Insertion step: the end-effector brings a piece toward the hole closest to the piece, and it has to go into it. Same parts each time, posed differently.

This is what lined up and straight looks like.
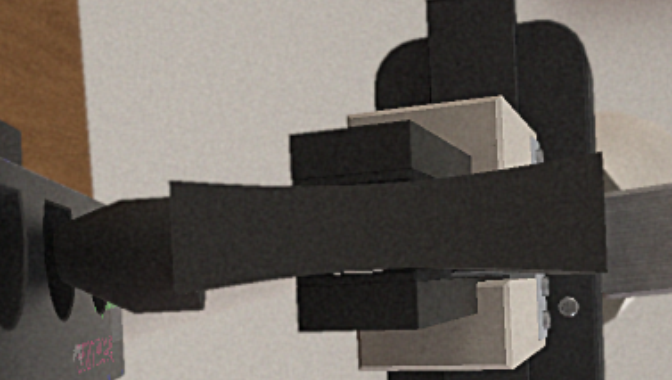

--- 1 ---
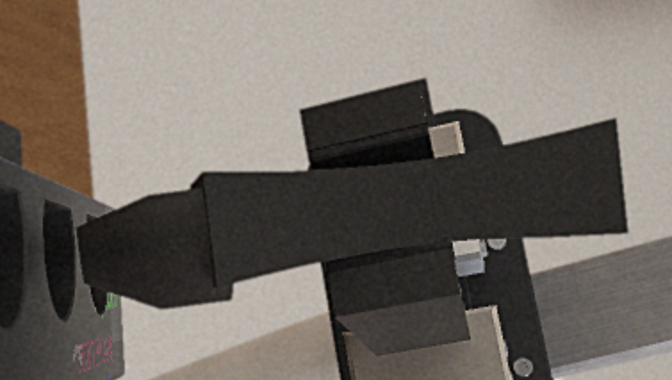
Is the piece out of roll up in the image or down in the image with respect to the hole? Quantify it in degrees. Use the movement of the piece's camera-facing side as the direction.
2 deg down
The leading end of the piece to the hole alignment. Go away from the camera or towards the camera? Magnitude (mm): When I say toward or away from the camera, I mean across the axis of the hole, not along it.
4.9 mm away
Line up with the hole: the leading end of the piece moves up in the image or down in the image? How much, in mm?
0.2 mm up
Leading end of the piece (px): x=79, y=248

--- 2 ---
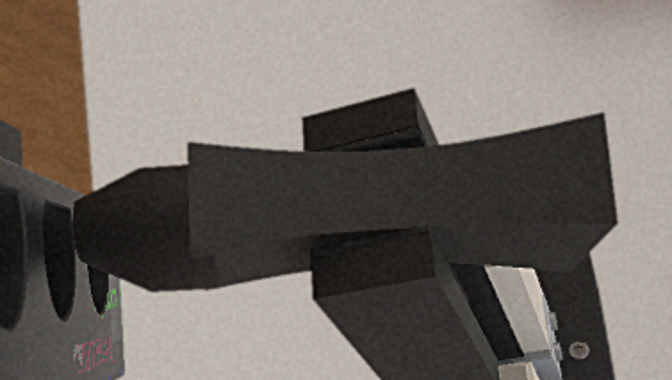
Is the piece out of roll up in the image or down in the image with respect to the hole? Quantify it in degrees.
14 deg up
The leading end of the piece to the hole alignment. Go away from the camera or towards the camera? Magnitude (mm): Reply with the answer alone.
4.2 mm towards
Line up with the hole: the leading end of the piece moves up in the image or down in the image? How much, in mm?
3.0 mm down
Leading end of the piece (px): x=80, y=228

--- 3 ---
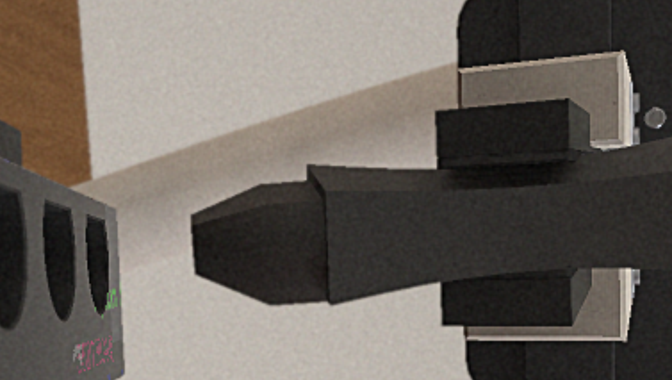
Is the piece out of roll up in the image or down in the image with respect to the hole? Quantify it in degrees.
15 deg down
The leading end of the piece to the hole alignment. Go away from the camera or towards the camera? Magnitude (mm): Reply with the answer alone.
2.7 mm away
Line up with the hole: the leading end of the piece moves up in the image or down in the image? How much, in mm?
0.1 mm down
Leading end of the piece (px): x=192, y=239

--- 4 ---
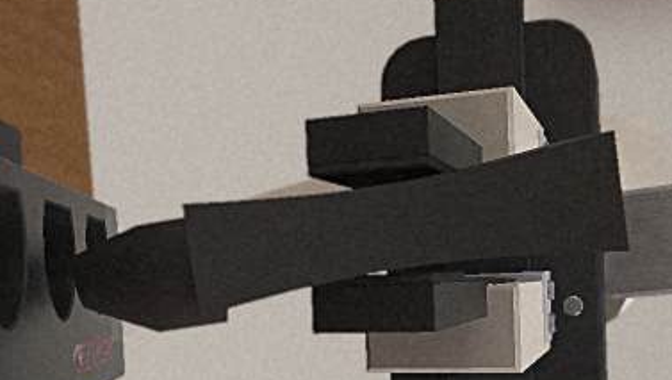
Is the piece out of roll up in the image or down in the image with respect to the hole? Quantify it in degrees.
5 deg down
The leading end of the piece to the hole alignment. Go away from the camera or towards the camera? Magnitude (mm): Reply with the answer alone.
0.3 mm towards
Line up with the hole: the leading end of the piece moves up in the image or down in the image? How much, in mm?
4.4 mm up
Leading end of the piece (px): x=80, y=274

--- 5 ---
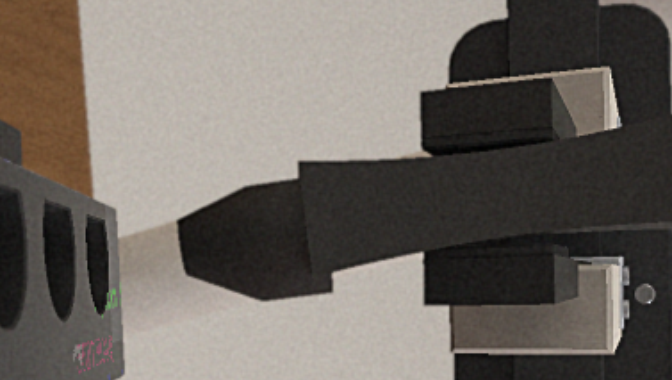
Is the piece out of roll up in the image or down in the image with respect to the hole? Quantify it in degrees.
0 deg
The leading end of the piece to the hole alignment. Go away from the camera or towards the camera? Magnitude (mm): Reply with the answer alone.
0.3 mm towards
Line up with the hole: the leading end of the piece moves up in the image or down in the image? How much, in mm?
0.0 mm
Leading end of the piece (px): x=182, y=241

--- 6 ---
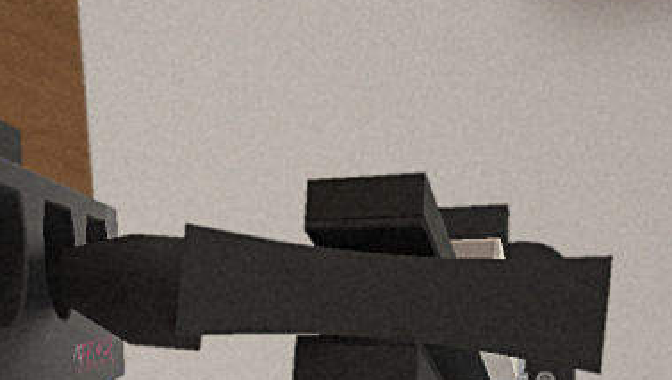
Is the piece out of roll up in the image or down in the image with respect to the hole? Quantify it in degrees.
0 deg
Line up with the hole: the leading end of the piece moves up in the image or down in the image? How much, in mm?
3.5 mm up
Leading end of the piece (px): x=67, y=270

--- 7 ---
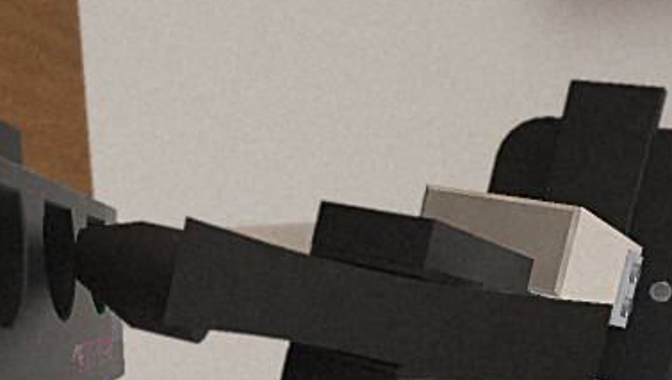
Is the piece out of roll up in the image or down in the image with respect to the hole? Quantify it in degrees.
0 deg
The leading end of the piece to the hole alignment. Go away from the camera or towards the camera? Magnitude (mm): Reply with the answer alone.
6.6 mm towards
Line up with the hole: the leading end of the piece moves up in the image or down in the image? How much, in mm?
0.3 mm up
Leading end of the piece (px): x=85, y=248
